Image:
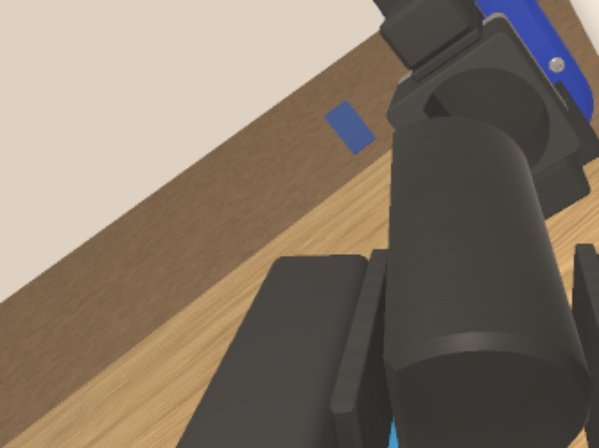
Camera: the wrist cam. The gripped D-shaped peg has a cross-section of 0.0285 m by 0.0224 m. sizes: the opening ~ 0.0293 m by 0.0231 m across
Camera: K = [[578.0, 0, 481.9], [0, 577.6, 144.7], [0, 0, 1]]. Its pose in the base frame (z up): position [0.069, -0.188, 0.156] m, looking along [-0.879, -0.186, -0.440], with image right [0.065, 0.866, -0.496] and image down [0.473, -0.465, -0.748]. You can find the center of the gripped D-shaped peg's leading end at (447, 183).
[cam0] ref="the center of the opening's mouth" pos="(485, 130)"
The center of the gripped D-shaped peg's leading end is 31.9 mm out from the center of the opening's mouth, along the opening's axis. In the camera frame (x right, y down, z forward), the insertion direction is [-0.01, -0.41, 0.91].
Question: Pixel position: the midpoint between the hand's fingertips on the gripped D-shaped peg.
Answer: (484, 302)
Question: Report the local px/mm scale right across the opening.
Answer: 4.4
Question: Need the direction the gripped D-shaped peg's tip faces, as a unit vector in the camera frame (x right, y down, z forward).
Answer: [-0.11, -0.55, 0.83]
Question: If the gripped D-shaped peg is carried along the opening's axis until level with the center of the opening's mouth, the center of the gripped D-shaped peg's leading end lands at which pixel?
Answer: (453, 116)
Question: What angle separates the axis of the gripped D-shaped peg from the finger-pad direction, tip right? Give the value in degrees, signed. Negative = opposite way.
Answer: -5
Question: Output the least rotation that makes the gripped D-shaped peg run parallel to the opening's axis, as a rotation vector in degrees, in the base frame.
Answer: [0, -11, 0]
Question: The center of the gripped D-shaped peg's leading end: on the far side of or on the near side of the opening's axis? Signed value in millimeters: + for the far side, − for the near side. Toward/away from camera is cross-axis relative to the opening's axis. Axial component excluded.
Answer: -3.1
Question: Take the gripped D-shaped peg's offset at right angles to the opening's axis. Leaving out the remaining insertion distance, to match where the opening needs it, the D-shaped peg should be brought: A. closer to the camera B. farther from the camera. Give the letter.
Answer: B
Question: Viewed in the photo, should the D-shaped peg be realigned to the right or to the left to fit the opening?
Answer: Right
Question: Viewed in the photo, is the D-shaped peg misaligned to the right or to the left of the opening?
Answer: Left
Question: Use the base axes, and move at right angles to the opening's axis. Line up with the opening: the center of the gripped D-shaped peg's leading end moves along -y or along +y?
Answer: +y
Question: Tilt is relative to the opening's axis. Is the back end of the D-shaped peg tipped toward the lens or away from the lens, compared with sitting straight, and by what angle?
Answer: Away from the lens, 9°
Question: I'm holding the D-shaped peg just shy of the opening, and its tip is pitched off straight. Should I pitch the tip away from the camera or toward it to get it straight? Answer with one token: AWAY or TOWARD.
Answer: AWAY
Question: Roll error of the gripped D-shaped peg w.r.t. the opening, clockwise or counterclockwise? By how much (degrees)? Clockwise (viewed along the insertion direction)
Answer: 34° clockwise
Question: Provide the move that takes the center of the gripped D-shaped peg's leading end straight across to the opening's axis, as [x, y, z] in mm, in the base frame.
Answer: [0.6, 4.3, -6.4]
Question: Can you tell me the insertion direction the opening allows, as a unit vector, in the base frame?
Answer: [-1.00, 0.01, -0.09]
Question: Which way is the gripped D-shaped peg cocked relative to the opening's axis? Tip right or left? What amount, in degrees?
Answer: 6° left
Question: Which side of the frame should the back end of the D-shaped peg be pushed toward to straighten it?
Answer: Left
